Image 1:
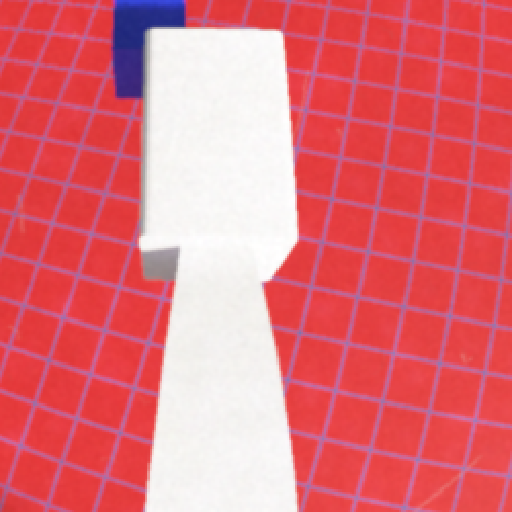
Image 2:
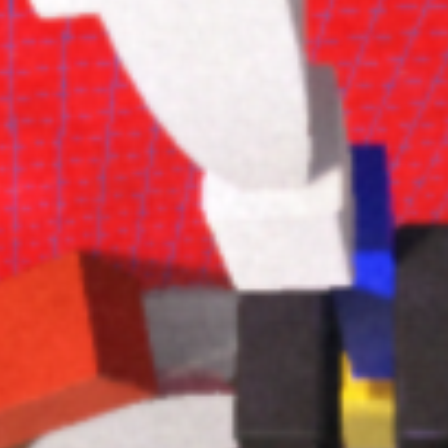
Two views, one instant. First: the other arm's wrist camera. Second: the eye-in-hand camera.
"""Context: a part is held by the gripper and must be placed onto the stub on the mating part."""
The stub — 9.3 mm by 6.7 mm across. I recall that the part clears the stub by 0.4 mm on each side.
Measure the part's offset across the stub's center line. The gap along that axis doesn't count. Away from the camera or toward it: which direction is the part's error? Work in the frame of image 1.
Toward the camera.
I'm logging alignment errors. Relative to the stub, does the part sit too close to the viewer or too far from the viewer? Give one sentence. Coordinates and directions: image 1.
It sits too close to the viewer.
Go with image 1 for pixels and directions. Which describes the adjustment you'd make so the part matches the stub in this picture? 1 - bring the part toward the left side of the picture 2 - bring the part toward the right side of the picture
1
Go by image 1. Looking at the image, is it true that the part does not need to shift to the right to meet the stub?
Yes
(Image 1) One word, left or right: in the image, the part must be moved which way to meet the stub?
left
